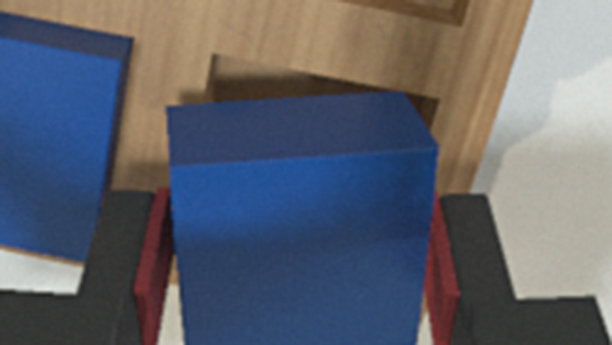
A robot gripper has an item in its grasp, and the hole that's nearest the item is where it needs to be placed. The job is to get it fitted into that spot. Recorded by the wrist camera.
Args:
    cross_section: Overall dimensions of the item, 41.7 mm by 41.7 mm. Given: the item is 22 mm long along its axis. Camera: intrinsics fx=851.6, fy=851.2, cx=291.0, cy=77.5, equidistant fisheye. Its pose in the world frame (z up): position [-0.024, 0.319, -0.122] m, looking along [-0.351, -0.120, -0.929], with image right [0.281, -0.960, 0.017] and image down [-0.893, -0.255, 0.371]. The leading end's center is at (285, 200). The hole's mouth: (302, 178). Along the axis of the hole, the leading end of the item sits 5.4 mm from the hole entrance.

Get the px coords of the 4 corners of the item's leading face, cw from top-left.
(165, 104), (402, 90), (387, 279), (179, 298)
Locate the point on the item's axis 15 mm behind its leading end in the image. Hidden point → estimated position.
(299, 246)
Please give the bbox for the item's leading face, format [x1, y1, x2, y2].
[165, 90, 402, 298]
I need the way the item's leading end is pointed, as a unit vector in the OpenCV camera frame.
[-0.16, -0.40, 0.90]
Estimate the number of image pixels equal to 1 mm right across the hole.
5.3
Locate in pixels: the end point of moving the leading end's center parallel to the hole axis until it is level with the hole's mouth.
(285, 186)
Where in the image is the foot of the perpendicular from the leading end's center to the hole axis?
(303, 192)
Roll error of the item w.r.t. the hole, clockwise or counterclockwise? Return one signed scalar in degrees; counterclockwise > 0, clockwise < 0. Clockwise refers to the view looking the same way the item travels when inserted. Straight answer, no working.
+12
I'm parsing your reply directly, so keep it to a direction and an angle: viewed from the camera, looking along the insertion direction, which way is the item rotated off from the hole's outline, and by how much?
counterclockwise 12°
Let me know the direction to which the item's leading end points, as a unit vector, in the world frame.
[-0.01, 0.15, -0.99]
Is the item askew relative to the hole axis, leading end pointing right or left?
left
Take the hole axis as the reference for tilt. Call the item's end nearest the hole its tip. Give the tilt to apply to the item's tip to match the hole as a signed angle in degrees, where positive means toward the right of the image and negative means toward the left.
+8°
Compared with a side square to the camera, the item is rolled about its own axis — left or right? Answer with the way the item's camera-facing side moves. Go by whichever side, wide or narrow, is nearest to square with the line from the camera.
right
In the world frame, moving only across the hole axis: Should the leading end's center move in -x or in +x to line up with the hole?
+x
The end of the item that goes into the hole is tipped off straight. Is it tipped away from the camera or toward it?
toward
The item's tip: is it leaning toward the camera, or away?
toward
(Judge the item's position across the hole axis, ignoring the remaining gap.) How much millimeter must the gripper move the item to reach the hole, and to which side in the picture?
3.3 mm to the right
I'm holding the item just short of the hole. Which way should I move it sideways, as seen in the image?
Right.
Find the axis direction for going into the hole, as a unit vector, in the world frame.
[0.00, 0.00, -1.00]
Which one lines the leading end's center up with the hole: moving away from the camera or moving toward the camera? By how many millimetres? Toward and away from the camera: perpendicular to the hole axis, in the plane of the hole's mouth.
1.5 mm toward
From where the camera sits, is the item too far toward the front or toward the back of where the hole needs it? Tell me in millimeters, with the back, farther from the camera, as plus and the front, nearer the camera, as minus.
+1.5 mm
